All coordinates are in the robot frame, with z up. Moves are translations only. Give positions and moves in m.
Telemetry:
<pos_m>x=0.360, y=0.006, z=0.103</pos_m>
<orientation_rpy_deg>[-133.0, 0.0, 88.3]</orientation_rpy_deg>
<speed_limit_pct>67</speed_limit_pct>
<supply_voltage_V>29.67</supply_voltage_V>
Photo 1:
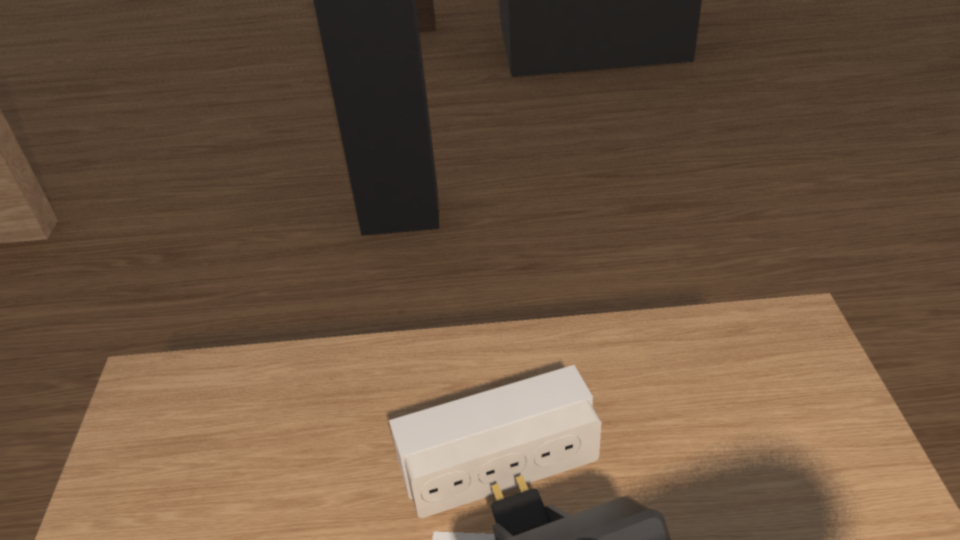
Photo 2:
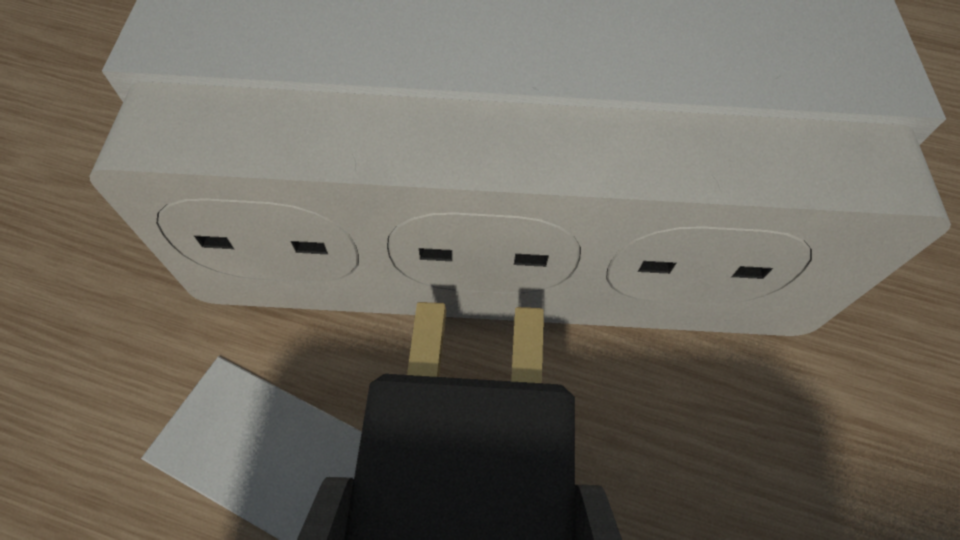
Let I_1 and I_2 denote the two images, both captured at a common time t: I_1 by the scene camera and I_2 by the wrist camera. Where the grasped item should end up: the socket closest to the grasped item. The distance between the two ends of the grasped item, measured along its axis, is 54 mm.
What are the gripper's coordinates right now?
x=0.360, y=0.006, z=0.103
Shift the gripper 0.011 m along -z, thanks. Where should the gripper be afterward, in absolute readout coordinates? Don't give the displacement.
x=0.360, y=0.006, z=0.092
